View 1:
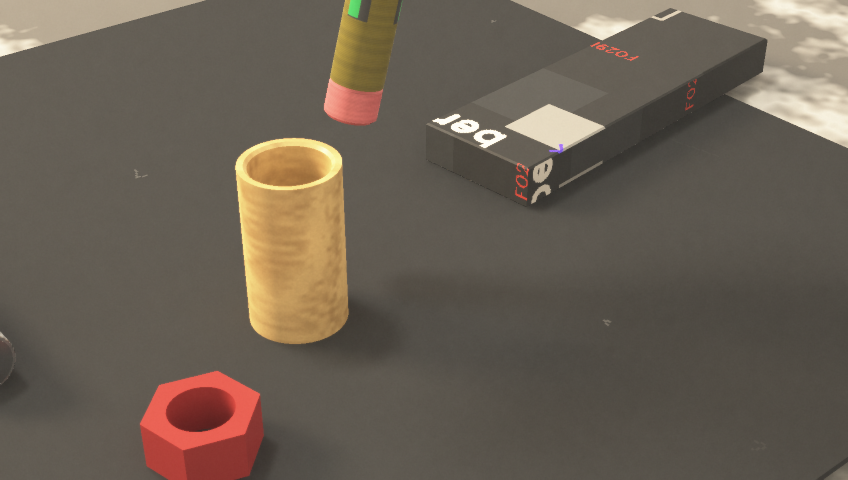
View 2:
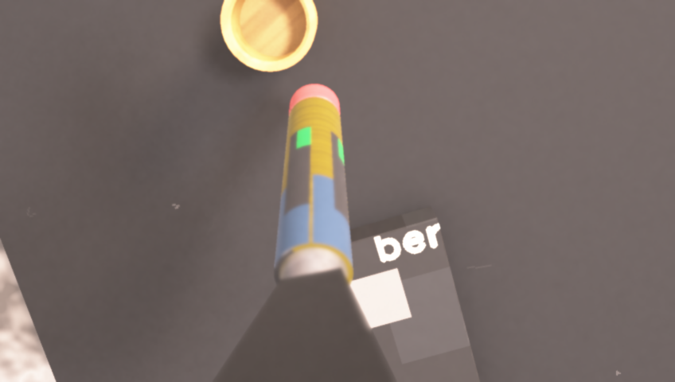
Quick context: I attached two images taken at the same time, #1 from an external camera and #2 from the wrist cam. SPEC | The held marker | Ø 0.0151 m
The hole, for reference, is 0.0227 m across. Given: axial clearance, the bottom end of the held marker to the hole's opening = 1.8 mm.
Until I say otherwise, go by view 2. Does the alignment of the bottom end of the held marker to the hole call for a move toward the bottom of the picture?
No
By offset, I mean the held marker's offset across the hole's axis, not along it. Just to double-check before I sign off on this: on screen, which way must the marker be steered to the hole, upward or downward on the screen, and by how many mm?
Upward, 24.5 mm
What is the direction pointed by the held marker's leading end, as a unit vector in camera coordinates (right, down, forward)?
[-0.03, -0.54, 0.84]
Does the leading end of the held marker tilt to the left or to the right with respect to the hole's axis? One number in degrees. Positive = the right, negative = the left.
-0.4
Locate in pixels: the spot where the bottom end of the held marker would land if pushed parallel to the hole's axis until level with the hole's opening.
[314, 105]
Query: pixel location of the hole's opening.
[268, 23]
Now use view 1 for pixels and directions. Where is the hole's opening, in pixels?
[289, 163]
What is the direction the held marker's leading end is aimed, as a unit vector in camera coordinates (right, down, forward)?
[-0.22, 0.88, 0.41]
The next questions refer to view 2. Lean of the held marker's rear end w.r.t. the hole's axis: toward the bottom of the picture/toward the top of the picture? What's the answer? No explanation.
Down
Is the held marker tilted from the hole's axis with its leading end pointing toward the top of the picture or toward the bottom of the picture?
Up
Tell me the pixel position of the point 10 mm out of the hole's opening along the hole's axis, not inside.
[265, 23]
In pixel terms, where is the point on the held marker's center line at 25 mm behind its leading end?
[314, 144]
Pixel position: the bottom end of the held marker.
[314, 106]
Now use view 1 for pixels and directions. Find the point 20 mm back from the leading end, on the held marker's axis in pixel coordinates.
[363, 48]
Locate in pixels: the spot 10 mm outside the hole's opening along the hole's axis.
[286, 129]
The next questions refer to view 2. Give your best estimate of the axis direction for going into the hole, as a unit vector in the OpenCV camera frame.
[-0.03, -0.31, 0.95]
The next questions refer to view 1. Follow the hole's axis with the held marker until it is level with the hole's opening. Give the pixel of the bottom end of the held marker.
[350, 122]
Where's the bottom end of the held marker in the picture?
[349, 116]
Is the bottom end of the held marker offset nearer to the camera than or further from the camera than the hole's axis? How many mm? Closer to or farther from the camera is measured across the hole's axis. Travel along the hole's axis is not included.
22.1 mm further
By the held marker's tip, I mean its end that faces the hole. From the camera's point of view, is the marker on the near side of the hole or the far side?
The far side.
